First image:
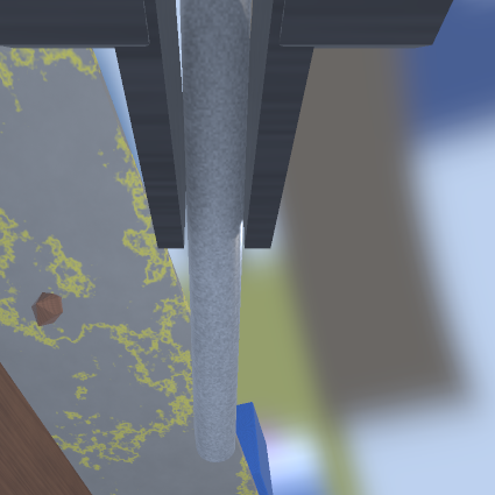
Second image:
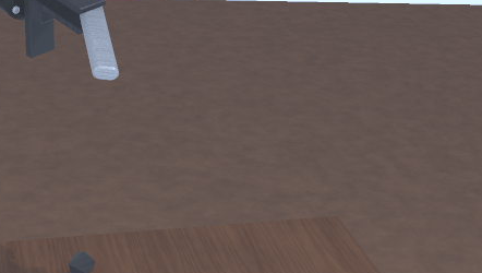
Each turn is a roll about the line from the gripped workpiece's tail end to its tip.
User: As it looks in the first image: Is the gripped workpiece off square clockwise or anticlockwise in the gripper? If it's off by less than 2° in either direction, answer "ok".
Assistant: Anticlockwise

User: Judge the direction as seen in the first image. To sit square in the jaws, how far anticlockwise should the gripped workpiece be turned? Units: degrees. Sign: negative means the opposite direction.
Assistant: -8
